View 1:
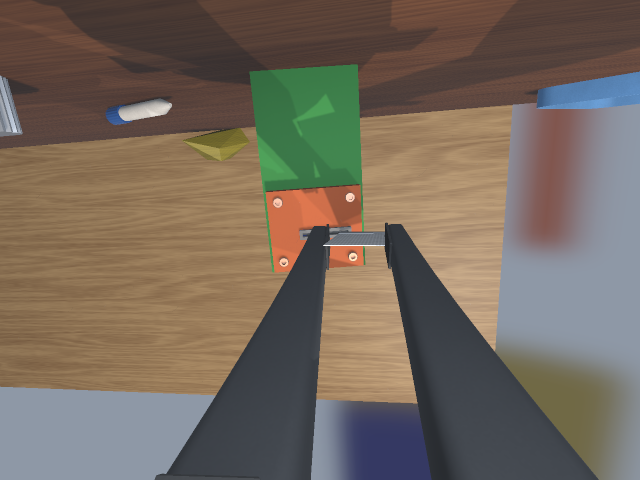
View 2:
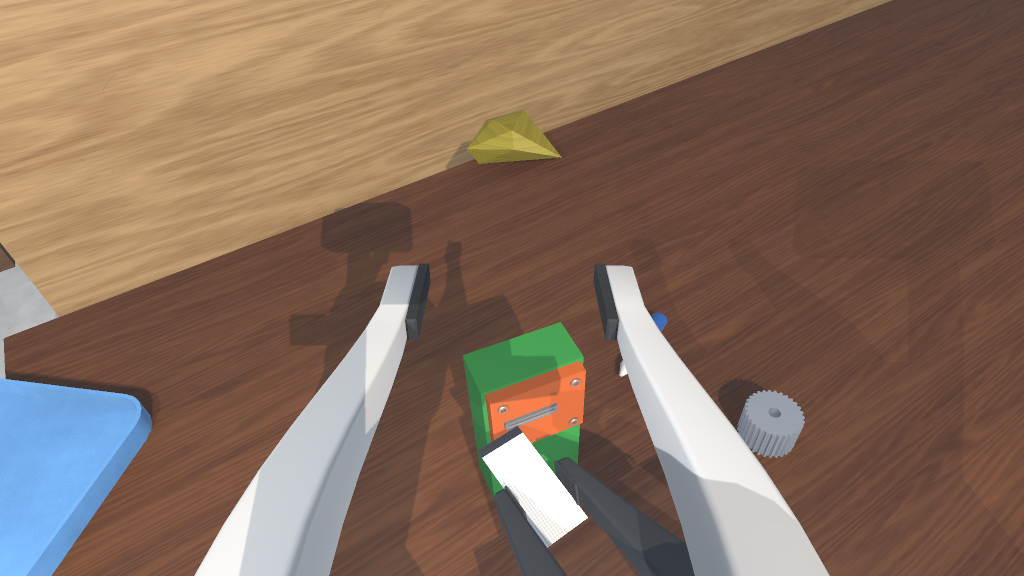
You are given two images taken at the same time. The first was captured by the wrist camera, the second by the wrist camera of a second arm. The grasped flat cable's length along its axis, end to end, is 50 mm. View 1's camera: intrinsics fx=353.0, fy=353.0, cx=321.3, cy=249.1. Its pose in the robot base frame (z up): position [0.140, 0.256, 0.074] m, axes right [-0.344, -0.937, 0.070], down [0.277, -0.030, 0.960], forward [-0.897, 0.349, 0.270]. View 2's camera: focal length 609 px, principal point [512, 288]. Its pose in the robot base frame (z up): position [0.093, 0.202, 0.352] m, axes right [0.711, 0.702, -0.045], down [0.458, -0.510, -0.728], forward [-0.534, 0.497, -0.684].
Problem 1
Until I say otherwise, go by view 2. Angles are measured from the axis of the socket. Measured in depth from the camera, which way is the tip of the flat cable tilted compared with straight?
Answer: Toward the camera
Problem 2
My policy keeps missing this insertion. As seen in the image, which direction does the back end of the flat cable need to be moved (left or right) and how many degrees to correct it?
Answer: Left, 10.4 degrees
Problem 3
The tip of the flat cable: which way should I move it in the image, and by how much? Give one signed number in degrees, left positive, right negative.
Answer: -10.4°
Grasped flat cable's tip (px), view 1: [362, 232]
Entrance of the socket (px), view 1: [325, 233]
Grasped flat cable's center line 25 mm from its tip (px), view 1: [359, 237]
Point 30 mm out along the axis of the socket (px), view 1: [329, 249]
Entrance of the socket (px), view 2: [531, 418]
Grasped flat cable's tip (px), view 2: [497, 438]
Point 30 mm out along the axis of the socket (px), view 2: [560, 471]
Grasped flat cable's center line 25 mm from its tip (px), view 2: [530, 482]
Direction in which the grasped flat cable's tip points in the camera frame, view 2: [-0.58, -0.64, 0.51]
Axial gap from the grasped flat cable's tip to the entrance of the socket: 4 mm
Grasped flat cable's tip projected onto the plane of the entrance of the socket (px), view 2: [494, 432]
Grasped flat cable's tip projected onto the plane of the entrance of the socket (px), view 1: [361, 230]
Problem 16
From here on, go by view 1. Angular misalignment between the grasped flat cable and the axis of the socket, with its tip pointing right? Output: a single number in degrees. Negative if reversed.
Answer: 13.0
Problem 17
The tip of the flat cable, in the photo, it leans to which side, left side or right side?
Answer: right
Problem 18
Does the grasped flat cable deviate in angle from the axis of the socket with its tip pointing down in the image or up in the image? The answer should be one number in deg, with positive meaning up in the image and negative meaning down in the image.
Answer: -7.1
